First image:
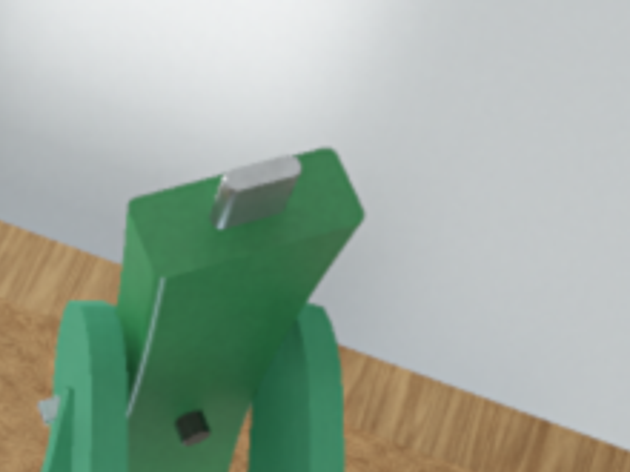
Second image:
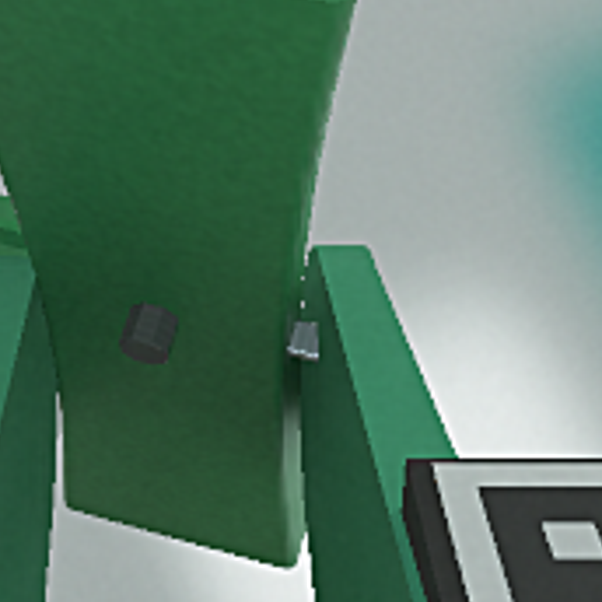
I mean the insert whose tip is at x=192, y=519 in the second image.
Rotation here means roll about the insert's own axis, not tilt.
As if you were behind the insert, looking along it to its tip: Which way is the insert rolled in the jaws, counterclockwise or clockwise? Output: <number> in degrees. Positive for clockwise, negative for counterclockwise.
16.4
